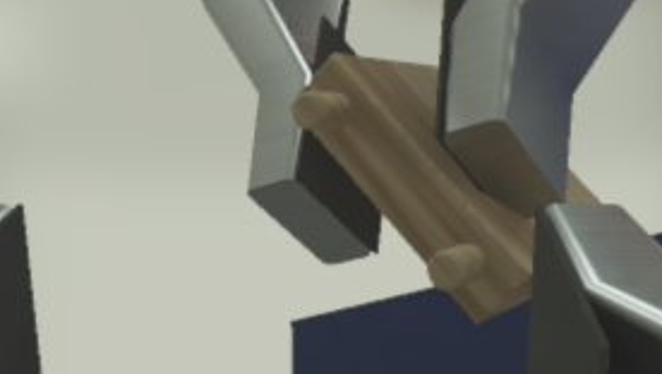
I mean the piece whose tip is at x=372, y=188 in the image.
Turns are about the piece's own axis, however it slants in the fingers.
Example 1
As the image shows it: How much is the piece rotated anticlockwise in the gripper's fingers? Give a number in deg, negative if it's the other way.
29.6
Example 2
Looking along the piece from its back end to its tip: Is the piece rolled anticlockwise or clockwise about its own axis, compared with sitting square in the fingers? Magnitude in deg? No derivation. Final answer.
29.6 degrees clockwise
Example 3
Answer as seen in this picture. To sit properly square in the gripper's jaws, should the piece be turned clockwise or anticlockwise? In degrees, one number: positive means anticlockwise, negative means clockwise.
-29.6
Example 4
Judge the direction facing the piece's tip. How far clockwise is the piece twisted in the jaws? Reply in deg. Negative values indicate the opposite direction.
-29.6
